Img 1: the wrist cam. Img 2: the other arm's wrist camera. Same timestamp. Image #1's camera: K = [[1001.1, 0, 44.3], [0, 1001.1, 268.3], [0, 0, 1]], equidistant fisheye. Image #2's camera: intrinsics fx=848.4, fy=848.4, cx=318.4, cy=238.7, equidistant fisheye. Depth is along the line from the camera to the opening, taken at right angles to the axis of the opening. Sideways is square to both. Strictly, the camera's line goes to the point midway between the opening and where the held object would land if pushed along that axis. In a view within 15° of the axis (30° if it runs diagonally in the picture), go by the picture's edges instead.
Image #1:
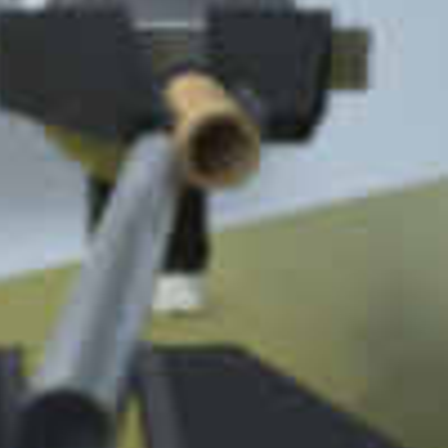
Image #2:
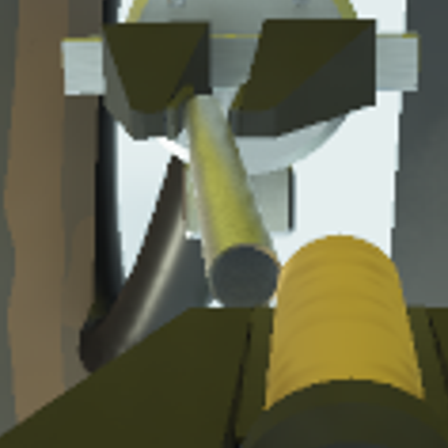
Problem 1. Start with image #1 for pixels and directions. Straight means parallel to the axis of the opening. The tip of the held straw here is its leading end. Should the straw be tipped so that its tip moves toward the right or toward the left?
Its tip should move toward the left.
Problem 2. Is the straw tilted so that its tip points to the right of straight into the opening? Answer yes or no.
yes
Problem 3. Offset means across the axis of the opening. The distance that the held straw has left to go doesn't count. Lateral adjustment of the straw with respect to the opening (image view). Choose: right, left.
Right
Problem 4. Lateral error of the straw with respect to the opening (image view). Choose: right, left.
Left
